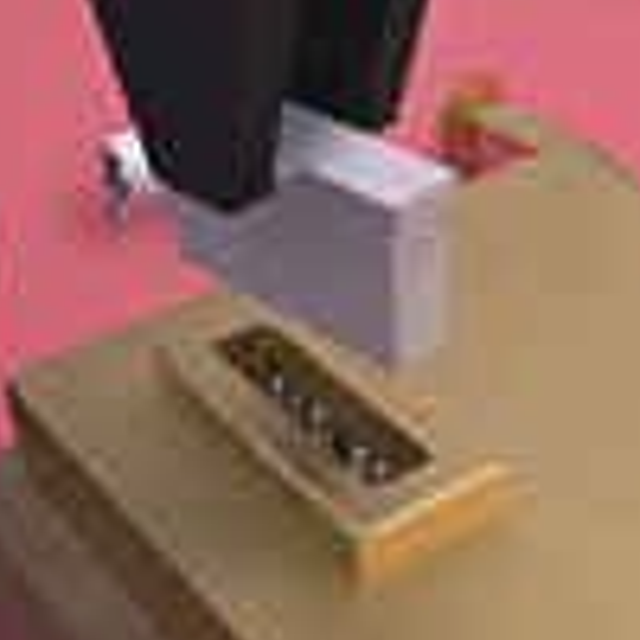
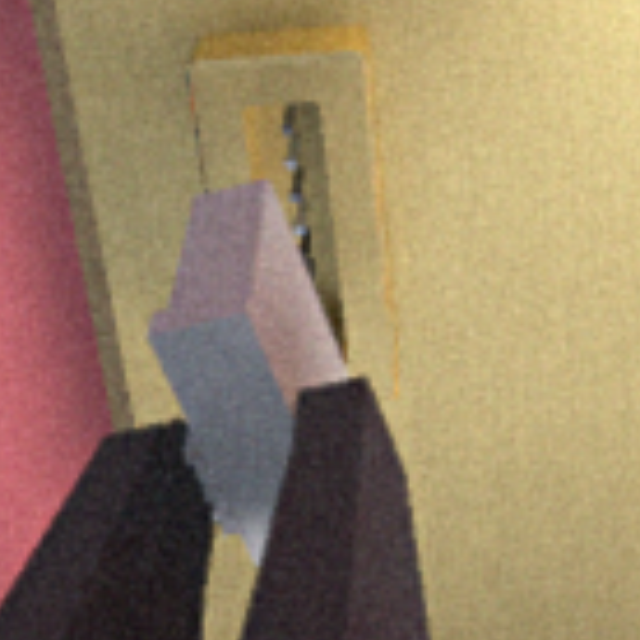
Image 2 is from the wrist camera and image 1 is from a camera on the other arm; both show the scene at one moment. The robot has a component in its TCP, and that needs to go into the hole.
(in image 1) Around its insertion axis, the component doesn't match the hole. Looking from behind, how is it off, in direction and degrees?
Counter-clockwise by 12°

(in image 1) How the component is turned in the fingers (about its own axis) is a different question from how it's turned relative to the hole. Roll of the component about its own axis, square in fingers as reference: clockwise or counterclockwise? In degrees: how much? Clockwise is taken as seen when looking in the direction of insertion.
0°

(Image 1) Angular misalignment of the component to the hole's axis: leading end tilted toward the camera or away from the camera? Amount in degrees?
2° away

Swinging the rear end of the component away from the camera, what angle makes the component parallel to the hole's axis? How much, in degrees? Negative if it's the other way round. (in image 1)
2
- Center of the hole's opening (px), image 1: x=315, y=398
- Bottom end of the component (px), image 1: x=304, y=298
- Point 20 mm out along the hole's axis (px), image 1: x=291, y=177
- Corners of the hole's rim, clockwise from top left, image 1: x=207, y=345, x=266, y=319, x=436, y=458, x=373, y=490
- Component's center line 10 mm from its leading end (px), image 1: x=296, y=185
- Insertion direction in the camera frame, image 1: [0.07, 0.78, 0.62]
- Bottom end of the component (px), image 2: x=287, y=321
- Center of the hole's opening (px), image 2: x=297, y=242
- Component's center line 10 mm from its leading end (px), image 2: x=275, y=428
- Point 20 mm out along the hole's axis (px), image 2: x=273, y=428
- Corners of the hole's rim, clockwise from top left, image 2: x=240, y=106, x=319, y=101, x=349, y=367, x=277, y=372
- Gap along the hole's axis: 9.5 mm
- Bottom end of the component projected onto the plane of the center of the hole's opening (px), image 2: x=297, y=242
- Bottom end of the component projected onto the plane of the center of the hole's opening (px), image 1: x=315, y=398

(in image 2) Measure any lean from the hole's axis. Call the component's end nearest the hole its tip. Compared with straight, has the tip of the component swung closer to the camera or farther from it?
closer

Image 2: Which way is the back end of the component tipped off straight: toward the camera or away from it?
The back end is tipped away from the camera.
